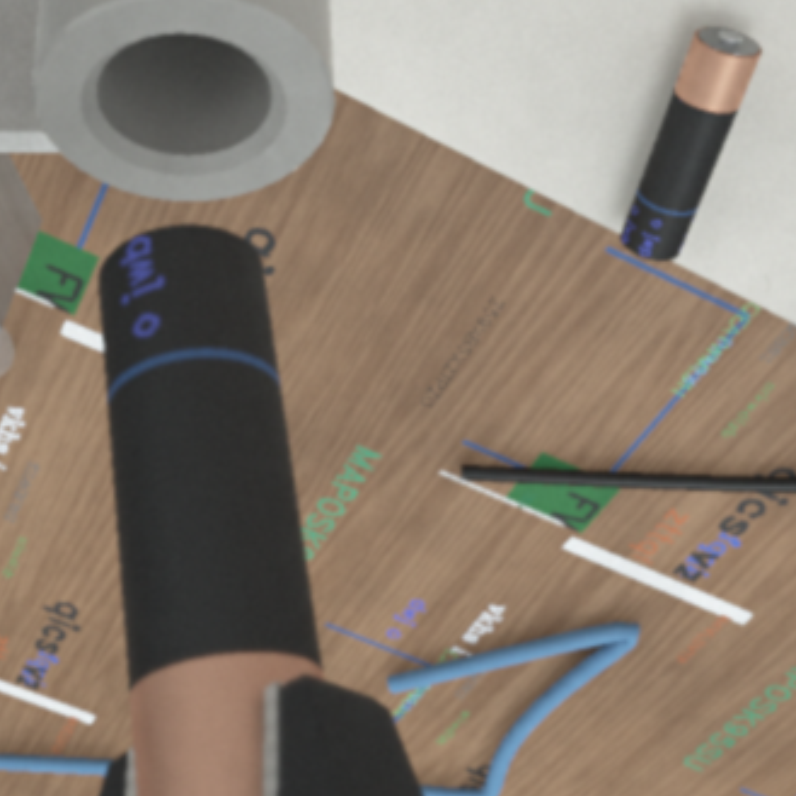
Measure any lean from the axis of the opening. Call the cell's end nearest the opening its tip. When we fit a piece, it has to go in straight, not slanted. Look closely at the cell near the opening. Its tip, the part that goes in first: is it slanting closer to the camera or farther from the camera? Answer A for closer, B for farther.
B
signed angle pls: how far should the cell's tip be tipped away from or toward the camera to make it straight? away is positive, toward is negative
-2°
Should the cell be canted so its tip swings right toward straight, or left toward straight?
Right
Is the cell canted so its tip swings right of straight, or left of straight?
Left
